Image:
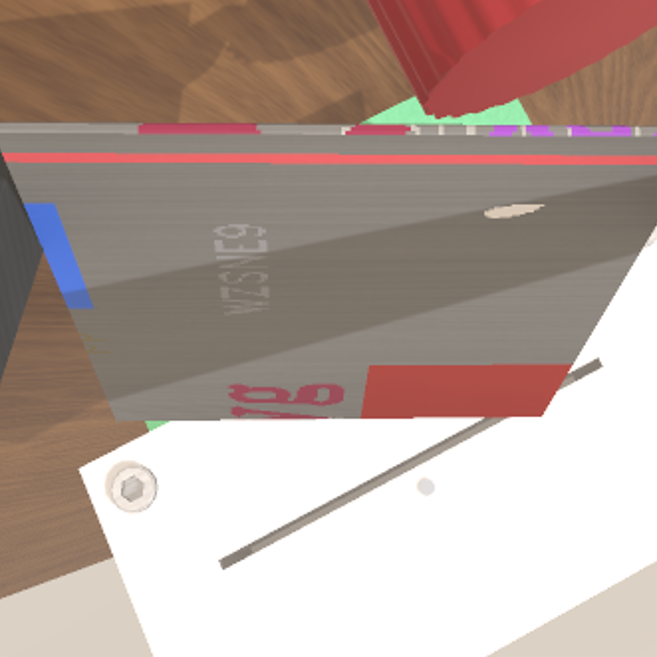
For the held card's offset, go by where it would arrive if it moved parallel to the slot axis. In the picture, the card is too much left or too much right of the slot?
Too much left
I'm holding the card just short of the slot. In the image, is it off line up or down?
up
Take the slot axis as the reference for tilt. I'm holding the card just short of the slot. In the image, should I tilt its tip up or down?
Up
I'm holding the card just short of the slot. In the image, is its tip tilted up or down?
Down
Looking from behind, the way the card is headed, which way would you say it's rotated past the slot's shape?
Clockwise.
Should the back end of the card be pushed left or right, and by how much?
Left, 4.7°
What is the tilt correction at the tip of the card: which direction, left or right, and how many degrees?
Right, 4.7°
